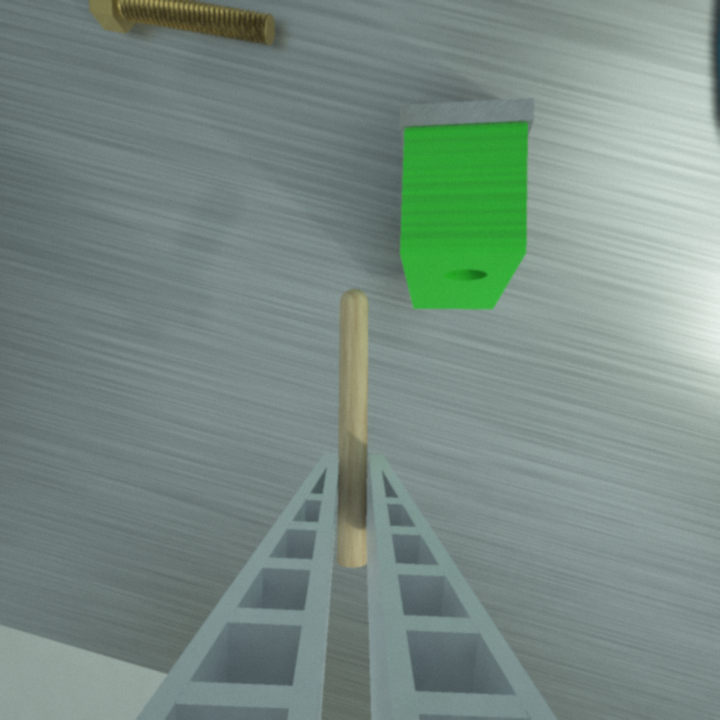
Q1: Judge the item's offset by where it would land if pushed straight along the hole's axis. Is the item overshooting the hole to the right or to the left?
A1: left
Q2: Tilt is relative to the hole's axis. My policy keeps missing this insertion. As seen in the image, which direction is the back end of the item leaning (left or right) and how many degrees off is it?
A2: Right, 2 degrees
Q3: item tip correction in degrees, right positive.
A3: 2
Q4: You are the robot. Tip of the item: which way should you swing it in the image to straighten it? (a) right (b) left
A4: a
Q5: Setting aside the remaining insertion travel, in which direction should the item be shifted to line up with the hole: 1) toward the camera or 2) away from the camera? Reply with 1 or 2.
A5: 1
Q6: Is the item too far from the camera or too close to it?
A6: Too far from the camera, by 13 mm.
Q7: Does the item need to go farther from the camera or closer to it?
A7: Closer to the camera, by 13 mm.
